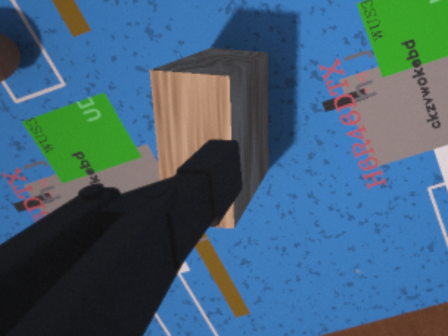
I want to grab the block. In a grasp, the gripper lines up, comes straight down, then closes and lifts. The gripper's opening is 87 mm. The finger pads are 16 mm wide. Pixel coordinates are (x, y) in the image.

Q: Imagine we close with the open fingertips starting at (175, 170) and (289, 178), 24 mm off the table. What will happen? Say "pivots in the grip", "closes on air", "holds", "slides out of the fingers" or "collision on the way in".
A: holds
